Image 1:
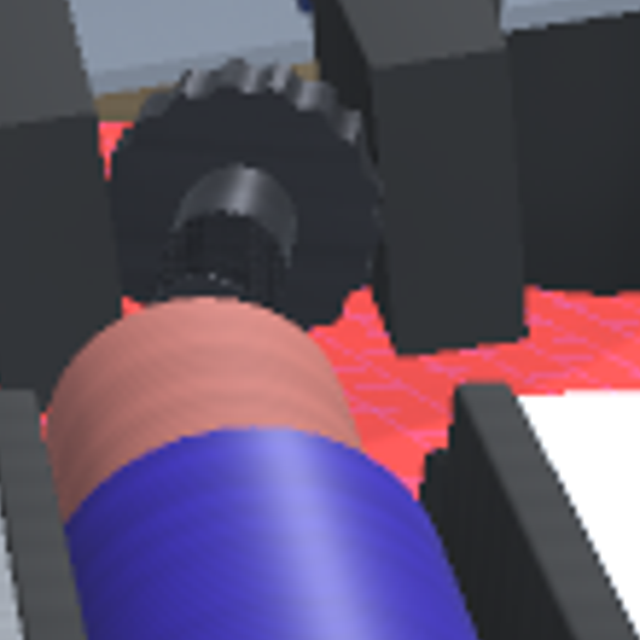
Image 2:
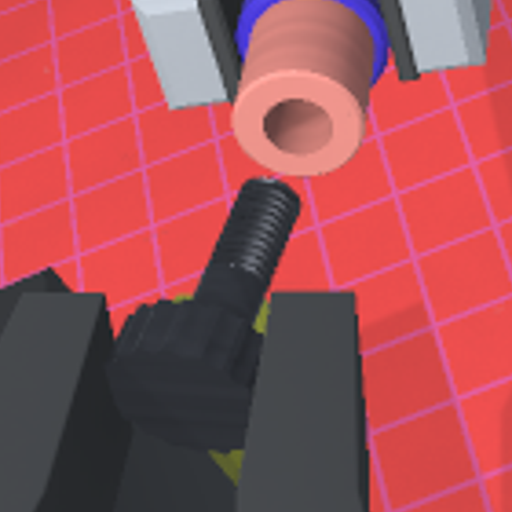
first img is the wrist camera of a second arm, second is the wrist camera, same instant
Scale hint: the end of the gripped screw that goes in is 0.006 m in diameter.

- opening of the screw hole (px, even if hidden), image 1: (194, 427)
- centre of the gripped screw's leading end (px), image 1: (202, 338)
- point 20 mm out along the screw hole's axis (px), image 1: (140, 226)
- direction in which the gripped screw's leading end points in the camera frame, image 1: [-0.24, 0.30, -0.92]
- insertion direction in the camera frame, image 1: [-0.01, 0.43, -0.90]
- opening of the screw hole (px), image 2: (298, 127)
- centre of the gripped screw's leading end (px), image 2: (271, 196)
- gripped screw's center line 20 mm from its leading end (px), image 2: (196, 374)
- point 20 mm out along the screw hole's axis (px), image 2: (272, 267)
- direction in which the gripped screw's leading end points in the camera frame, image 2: [0.21, -0.69, 0.70]
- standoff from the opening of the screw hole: 0.94 cm
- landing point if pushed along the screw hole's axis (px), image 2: (283, 134)
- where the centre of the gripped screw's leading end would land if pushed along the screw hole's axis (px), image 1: (231, 439)

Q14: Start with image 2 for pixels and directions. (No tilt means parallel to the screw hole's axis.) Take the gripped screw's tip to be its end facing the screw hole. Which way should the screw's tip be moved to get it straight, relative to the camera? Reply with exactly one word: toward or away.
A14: away

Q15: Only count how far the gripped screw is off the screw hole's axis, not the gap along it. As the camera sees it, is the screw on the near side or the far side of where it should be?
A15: the far side

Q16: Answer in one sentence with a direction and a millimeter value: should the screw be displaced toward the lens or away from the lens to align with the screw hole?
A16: It should be displaced 1.2 mm toward the lens.

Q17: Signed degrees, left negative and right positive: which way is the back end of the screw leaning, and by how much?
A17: -9.7°

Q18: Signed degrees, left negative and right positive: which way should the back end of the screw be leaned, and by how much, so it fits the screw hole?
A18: +9.7°

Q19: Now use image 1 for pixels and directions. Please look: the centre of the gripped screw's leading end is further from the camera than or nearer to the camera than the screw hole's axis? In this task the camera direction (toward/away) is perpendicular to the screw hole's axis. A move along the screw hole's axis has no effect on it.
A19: further

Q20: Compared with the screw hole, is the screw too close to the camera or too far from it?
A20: Too far

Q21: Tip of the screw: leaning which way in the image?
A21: Left
